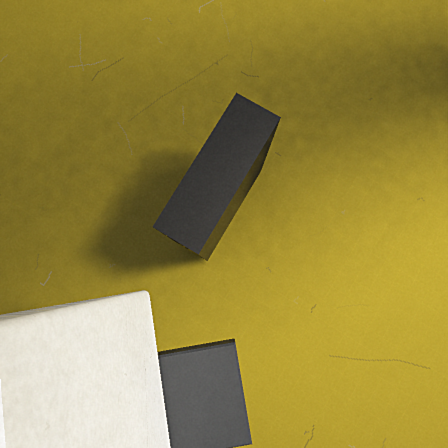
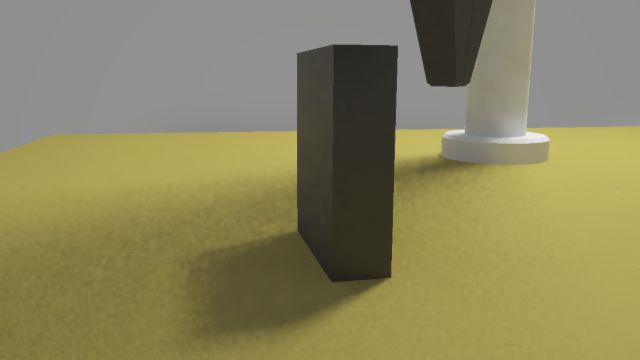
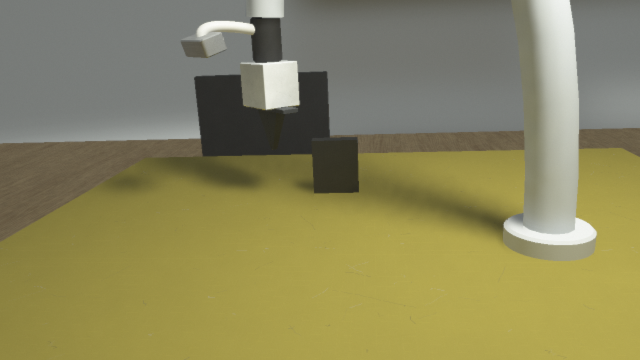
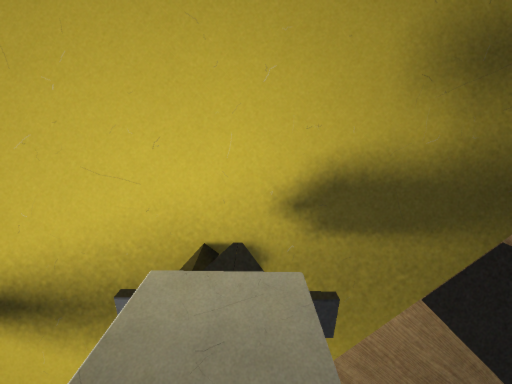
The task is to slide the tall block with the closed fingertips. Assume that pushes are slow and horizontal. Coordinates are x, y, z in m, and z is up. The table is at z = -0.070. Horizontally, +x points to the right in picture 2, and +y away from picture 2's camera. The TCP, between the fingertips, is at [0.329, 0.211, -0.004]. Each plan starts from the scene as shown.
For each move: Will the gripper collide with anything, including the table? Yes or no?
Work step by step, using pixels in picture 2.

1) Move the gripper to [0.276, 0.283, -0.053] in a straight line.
Path of the gripper's tip: [448, 86] to [254, 217]
Height above the table: 0.066 m to 0.017 m
After 0.051 m, a finger hits the tall block at [345, 45].
Answer: Yes

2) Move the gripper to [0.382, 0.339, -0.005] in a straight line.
Path of the gripper's tip: [448, 86] to [502, 84]
Height above the table: 0.066 m to 0.065 m
Nothing is in the way.
Answer: No
